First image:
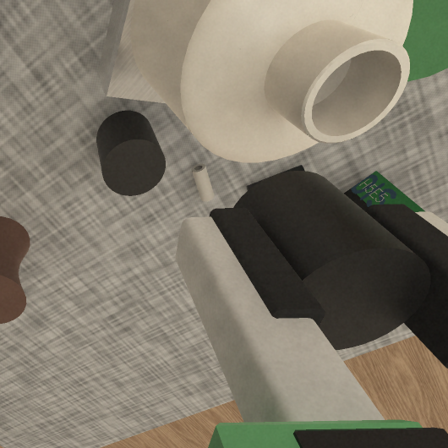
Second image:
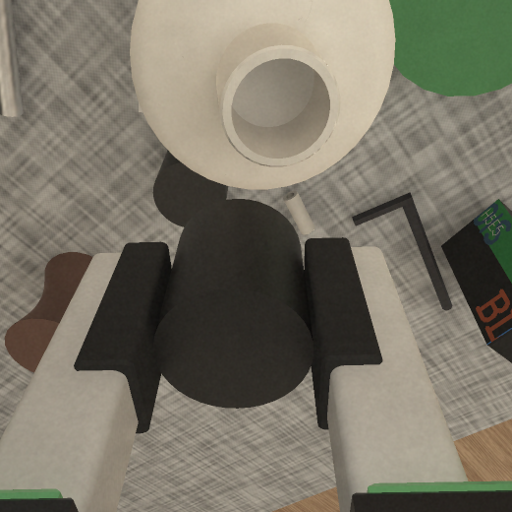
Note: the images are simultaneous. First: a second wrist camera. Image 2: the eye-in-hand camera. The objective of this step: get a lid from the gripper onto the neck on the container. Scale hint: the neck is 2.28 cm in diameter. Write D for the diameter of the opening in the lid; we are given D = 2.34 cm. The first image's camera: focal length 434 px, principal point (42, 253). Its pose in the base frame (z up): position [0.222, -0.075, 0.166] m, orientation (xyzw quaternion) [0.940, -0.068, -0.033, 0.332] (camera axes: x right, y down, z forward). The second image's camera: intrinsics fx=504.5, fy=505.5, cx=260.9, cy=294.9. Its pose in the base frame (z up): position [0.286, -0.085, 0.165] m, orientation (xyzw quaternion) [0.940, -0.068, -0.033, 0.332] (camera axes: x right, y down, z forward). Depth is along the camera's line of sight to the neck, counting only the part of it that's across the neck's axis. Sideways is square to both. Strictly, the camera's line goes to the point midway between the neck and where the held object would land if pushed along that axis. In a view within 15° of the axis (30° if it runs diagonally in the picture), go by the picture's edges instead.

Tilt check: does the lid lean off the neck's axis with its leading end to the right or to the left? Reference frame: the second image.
Right

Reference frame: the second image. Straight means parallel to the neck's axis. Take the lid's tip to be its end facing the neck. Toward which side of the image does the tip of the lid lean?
Right

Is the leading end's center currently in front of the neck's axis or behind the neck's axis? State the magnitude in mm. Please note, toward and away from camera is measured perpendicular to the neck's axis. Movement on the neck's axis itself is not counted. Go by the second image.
26.8 mm behind

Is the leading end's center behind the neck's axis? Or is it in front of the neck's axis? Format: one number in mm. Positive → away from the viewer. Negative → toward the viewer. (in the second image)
26.8

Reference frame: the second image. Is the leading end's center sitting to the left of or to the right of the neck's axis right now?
Left

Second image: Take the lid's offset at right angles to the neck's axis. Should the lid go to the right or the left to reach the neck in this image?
The right

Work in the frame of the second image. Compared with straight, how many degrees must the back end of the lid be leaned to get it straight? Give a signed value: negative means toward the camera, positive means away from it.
+5°

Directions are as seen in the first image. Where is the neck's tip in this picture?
(355, 95)

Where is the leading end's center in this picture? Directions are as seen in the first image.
(280, 218)

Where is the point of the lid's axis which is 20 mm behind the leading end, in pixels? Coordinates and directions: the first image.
(321, 267)

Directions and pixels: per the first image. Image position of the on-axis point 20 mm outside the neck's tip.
(427, 135)

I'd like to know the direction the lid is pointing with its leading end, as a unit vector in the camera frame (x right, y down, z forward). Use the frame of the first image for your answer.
[0.00, -0.59, 0.81]

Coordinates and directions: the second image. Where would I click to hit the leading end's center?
(239, 254)

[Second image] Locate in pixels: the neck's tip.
(281, 111)

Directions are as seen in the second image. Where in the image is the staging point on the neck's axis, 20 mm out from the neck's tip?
(298, 158)

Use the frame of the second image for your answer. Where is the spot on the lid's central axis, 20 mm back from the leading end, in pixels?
(236, 311)

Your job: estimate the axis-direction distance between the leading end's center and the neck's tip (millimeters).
4.3

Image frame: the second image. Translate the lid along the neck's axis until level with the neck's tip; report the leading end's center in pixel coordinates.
(238, 243)

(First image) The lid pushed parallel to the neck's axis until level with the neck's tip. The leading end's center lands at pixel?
(271, 208)
